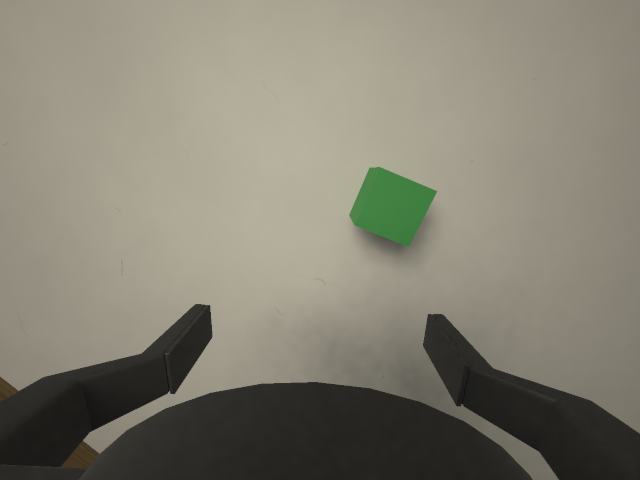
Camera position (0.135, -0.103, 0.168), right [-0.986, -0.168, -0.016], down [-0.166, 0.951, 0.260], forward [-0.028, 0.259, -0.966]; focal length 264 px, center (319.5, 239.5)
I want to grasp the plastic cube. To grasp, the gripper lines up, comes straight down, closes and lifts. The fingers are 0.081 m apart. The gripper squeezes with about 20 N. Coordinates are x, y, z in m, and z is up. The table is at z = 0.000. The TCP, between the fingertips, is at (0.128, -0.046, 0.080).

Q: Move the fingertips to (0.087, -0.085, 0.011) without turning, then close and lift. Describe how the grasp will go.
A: It's held firmly, and lifts cleanly.
